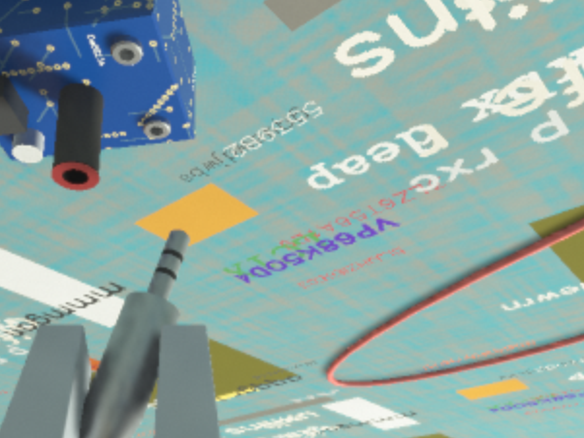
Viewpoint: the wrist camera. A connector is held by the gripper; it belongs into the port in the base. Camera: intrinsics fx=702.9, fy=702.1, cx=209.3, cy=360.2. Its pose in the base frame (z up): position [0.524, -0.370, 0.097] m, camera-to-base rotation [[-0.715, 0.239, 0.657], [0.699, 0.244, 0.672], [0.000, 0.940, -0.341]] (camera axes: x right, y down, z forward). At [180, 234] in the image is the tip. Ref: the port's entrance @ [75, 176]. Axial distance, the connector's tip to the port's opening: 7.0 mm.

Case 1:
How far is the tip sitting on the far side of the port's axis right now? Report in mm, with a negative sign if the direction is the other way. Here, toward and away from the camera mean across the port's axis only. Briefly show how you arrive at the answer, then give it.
Tip at [180, 234], port at [75, 176]
Gap along the axis ≈ 7.0 mm
Pushed straight in, it lands at [181, 196]
Its miss has a component of 12.0 px away from the camera
Scale that way ≈ 3.57 px/mm
Offset = 12.0 / 3.57 = 3.4 mm
So: 3.4
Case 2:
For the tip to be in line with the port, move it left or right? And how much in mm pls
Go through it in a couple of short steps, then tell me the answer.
Tip at [180, 234], port at [75, 176]
Gap along the axis ≈ 7.0 mm
Pushed straight in, it lands at [181, 196]
Its miss has a component of 106.8 px right
Scale that way ≈ 6.32 px/mm
Offset = 106.8 / 6.32 = 16.9 mm
So: 16.9 mm left
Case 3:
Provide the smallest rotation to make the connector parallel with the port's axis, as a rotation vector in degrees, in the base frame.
[-15, -9, 0]
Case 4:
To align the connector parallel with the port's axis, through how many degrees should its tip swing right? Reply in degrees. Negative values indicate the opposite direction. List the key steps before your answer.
Tip at [180, 234]
30 mm back along its center line: [116, 401]
If it were straight, that would be at [177, 415]
The difference has a component of 61.7 px left
At about 6.96 px/mm, that's 61.7 / 6.96 = 8.9 mm
Its tail end leans asin(8.9 / 30) = 17° that way, so its tip points right
So: -17
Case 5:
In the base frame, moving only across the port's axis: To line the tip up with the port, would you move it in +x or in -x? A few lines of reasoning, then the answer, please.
Move right ≈ -16.9 mm, along [-0.62, 0.79, 0.00]
Move away from the camera ≈ -3.4 mm, along [0.79, 0.62, 0.00]
x: -16.9 × -0.62 + -3.4 × 0.79 = 7.8 mm
So: +x
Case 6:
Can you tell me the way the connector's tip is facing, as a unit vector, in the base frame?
[-0.15, 0.26, -0.95]
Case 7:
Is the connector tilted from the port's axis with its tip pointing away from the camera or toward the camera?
away
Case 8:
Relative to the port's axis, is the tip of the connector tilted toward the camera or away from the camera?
away
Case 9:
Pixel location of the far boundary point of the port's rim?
[76, 184]
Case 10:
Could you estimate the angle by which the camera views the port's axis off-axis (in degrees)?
56
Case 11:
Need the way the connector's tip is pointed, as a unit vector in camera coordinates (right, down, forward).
[0.29, -0.87, 0.40]
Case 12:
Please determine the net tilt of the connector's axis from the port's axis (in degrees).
17
